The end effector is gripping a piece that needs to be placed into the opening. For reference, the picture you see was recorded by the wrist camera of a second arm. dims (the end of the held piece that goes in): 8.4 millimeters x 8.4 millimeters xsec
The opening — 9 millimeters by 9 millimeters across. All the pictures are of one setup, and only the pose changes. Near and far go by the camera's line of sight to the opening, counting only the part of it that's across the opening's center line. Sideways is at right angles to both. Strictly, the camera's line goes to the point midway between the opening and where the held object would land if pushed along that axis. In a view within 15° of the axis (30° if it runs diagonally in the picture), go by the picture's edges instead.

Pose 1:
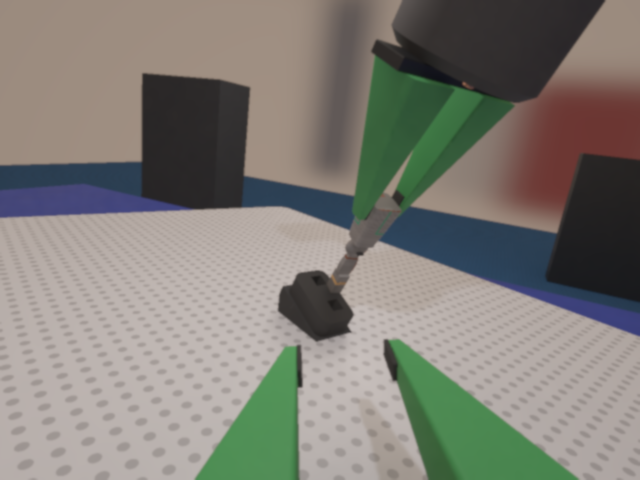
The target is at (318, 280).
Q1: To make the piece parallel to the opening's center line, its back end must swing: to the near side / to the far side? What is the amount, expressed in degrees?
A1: 0°

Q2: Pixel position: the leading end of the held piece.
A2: (333, 288)

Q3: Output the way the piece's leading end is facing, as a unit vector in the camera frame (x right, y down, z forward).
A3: [-0.36, 0.74, 0.56]

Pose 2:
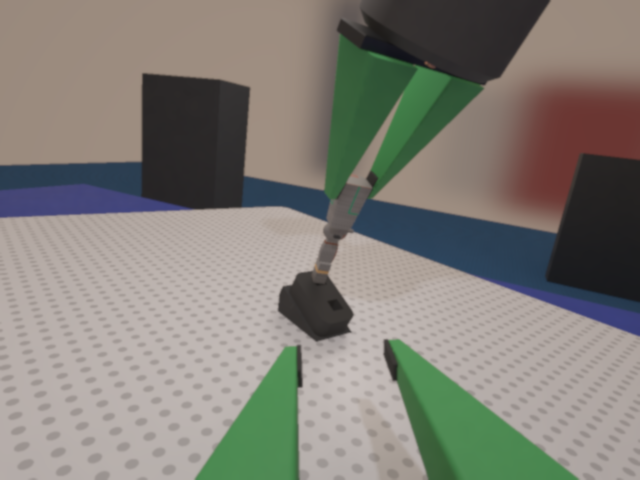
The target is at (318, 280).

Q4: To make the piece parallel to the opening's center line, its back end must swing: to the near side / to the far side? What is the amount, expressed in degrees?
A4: near side, 7°

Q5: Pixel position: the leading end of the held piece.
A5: (317, 279)

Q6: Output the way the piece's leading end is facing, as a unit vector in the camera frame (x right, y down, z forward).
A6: [-0.29, 0.84, 0.46]

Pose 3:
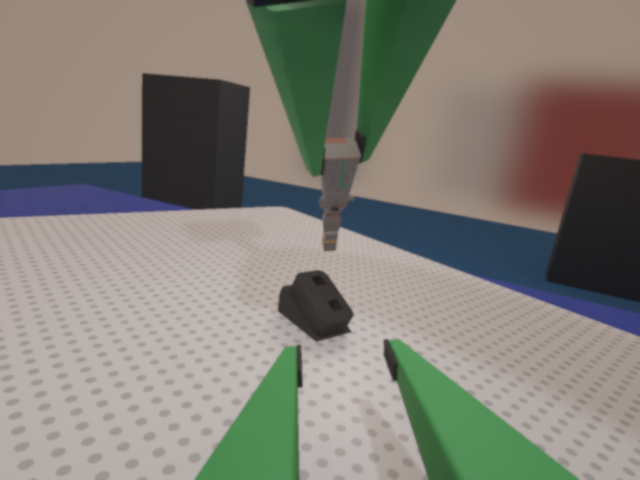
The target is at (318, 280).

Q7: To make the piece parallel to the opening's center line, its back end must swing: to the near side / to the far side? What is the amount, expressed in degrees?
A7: far side, 15°

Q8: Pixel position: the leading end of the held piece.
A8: (328, 246)

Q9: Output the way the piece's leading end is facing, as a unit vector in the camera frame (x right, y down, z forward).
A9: [-0.06, 0.68, 0.73]

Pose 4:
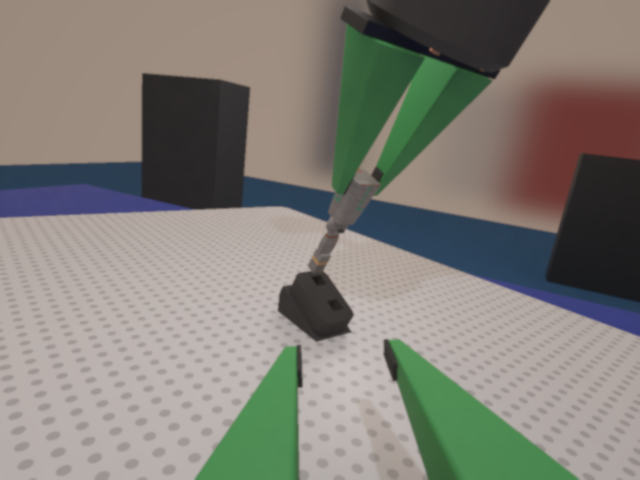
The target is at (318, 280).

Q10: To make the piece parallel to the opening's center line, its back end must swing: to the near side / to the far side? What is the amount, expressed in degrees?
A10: near side, 3°

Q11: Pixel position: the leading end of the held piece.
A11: (314, 269)

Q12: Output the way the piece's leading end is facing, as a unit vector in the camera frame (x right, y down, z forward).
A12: [-0.37, 0.77, 0.52]

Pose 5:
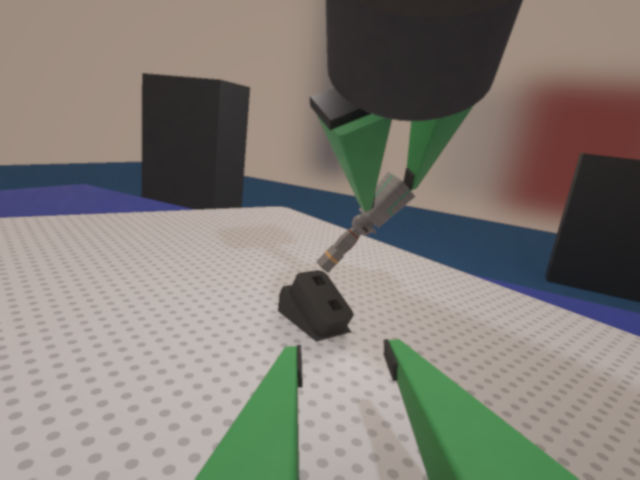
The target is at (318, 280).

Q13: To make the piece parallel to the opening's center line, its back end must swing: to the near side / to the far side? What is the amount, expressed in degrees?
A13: near side, 29°

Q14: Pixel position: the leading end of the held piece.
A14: (322, 267)

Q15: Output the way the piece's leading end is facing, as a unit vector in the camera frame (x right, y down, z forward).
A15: [-0.68, 0.72, 0.10]

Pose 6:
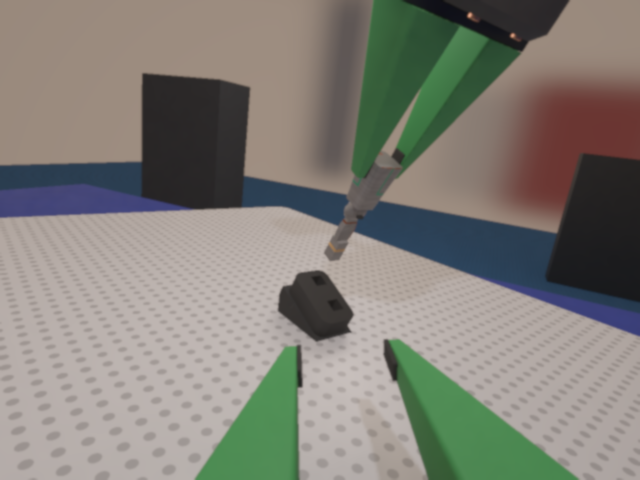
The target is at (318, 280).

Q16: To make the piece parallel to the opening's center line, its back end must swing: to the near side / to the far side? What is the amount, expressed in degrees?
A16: 0°

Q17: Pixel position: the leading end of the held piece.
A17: (331, 256)

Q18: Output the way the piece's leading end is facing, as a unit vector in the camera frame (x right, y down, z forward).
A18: [-0.36, 0.74, 0.56]

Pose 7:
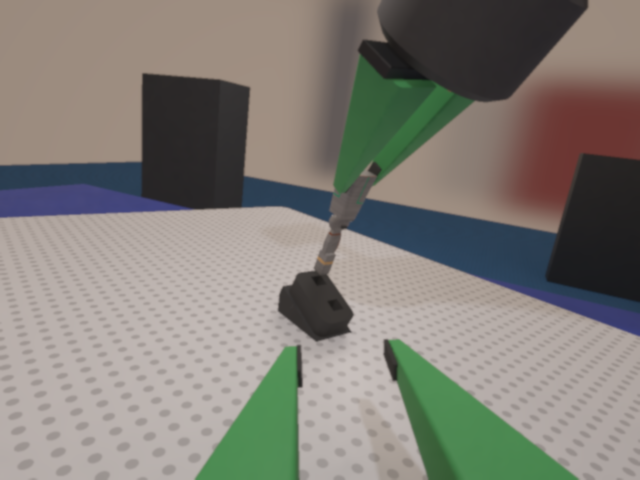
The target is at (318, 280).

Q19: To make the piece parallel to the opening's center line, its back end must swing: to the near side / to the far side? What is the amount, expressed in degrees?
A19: near side, 10°

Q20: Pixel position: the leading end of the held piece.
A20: (321, 271)

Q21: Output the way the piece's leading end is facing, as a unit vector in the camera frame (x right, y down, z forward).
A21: [-0.30, 0.86, 0.40]

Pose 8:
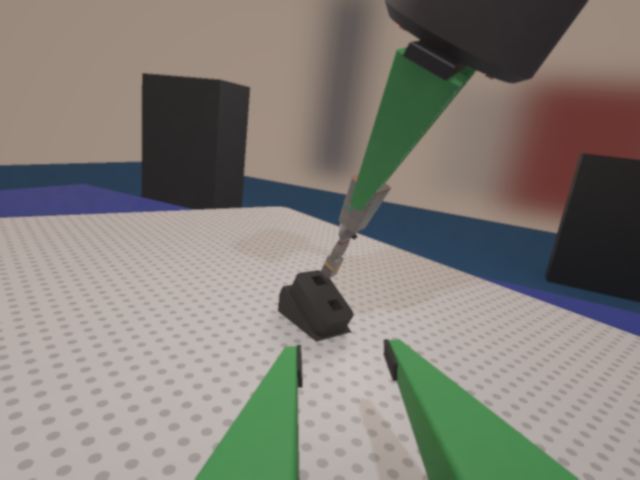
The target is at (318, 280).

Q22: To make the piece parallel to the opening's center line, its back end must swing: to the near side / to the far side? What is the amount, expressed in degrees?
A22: far side, 2°

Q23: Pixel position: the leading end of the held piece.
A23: (328, 273)

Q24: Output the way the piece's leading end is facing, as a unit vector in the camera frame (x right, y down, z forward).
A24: [-0.32, 0.74, 0.59]
